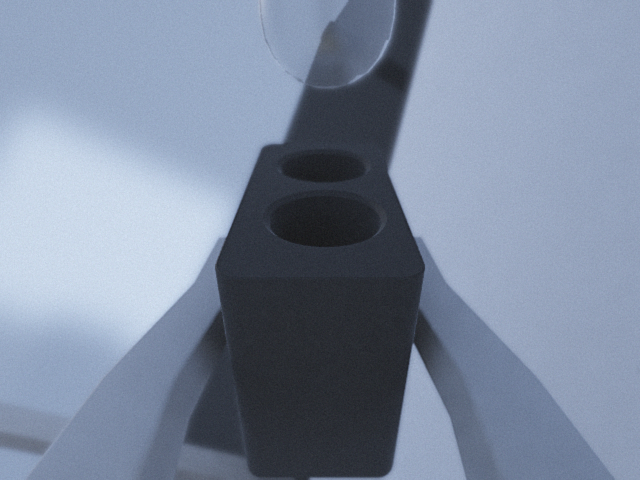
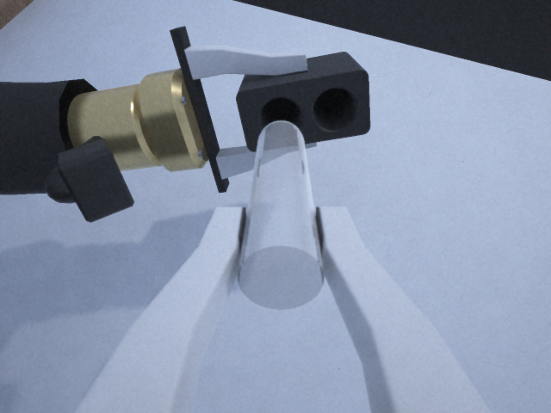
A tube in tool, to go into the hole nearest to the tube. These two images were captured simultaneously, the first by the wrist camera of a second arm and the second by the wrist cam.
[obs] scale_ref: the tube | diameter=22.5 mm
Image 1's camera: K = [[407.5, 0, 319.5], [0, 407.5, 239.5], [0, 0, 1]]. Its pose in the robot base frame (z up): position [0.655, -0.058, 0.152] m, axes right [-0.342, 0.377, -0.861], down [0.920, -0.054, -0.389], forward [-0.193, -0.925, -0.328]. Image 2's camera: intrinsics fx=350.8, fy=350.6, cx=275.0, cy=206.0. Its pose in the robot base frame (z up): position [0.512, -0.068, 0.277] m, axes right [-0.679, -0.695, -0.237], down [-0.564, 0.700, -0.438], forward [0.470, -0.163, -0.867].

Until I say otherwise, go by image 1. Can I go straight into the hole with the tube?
Yes. It's lined up and straight, so guide it straight in.
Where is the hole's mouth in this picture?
[324, 214]
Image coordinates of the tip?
[326, 86]
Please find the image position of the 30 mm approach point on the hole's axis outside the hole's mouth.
[325, 63]
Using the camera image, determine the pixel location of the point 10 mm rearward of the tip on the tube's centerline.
[326, 24]
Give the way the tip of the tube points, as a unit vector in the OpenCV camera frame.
[0.00, 0.86, 0.51]
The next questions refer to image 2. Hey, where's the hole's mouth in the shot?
[280, 119]
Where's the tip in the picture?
[281, 136]
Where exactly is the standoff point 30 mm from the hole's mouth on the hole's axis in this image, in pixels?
[281, 138]
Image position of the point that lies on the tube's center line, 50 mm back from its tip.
[280, 182]
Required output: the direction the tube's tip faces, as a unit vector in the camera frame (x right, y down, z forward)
[0.01, -0.53, 0.85]
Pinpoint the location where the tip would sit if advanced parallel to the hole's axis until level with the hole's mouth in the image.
[280, 119]
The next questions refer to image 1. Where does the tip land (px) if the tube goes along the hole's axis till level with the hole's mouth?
[325, 214]
